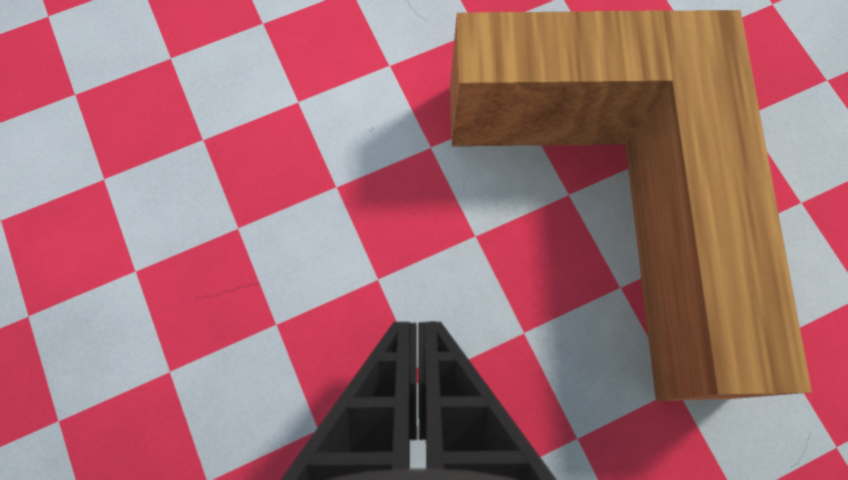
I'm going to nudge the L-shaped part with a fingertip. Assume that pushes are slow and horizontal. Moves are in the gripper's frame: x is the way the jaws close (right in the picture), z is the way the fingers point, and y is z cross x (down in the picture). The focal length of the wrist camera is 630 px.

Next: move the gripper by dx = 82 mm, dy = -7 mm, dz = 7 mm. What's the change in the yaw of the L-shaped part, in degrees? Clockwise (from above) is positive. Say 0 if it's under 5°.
-37

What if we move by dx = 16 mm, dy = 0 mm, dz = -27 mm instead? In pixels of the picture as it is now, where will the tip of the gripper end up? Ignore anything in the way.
(510, 453)
